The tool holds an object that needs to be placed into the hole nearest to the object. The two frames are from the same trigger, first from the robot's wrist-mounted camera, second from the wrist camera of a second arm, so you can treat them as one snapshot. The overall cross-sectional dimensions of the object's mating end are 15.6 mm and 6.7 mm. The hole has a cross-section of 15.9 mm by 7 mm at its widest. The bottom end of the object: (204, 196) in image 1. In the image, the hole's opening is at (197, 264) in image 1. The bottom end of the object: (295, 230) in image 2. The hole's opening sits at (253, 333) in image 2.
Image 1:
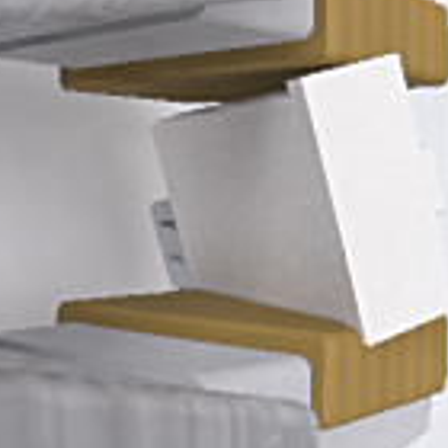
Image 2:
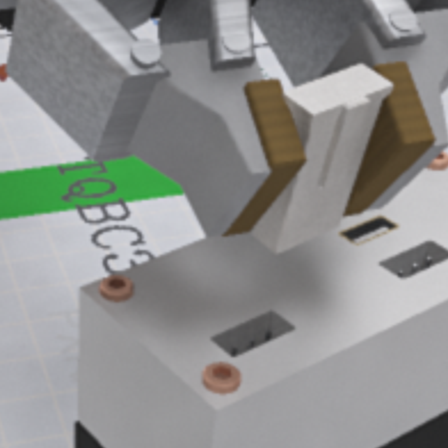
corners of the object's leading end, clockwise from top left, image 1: (147, 122), (215, 103), (258, 268), (193, 290)
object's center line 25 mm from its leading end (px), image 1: (346, 198)
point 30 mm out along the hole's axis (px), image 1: (290, 295)
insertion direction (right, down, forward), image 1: [-0.29, -0.02, 0.96]
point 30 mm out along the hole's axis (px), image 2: (275, 197)
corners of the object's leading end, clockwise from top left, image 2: (250, 234), (315, 207), (340, 227), (275, 255)
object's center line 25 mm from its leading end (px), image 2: (331, 112)
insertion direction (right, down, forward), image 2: [0.03, 0.74, 0.67]
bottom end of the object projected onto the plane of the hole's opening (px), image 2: (280, 312)
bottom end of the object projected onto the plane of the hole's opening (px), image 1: (159, 193)
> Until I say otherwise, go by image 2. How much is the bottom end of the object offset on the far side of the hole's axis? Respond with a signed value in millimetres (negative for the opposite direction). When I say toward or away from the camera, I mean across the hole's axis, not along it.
7.7
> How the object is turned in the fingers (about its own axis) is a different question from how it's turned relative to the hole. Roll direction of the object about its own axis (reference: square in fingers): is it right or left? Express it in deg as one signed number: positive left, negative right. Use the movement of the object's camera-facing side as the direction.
-17
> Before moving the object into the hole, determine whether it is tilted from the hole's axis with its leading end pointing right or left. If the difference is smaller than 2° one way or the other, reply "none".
left
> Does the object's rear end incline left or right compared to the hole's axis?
right
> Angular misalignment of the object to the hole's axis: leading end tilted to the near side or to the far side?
far side
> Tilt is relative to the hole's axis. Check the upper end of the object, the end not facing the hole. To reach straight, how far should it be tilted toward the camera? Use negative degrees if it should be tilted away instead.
-6°
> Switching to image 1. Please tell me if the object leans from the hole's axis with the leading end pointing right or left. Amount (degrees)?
left, 8°
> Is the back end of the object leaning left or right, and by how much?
Right, 8°
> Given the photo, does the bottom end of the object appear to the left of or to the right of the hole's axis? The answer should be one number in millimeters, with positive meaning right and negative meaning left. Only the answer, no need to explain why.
-4.2
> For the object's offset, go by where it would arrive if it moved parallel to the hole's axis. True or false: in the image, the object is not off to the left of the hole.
False
